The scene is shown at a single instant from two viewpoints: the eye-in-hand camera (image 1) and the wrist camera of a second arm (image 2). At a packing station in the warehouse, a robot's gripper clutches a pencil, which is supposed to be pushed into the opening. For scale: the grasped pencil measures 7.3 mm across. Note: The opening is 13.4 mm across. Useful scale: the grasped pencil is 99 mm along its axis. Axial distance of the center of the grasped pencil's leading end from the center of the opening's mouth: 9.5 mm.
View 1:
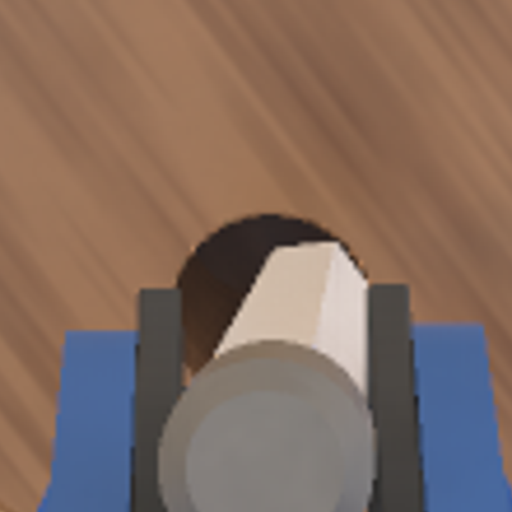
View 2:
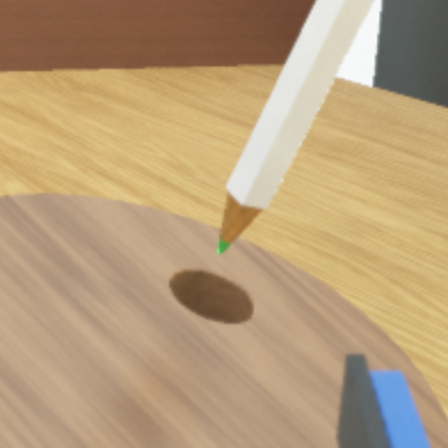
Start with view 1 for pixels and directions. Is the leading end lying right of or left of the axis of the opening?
right
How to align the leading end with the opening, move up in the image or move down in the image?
down
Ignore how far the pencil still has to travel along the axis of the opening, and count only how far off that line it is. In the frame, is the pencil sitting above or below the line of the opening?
Above
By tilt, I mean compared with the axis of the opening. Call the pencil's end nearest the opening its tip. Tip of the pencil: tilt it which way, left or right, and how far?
2° to the left
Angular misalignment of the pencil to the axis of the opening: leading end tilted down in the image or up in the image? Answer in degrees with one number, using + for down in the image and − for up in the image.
+7
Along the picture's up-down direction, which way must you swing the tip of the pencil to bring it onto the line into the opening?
Upward
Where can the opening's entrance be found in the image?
[271, 314]
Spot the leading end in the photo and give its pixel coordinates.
[314, 285]
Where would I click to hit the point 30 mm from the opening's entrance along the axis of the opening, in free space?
[272, 412]
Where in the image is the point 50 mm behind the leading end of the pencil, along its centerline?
[297, 349]
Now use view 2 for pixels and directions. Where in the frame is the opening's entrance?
[212, 295]
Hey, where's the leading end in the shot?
[219, 252]
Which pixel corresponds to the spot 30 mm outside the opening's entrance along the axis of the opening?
[284, 120]
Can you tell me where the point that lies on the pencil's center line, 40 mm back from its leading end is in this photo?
[338, 15]
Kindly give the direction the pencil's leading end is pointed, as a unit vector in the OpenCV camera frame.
[-0.31, 0.67, 0.68]
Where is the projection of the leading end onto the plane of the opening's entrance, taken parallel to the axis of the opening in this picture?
[198, 305]
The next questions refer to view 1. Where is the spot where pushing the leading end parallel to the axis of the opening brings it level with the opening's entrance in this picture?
[312, 260]
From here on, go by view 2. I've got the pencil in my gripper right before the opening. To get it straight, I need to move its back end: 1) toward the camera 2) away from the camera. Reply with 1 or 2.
2
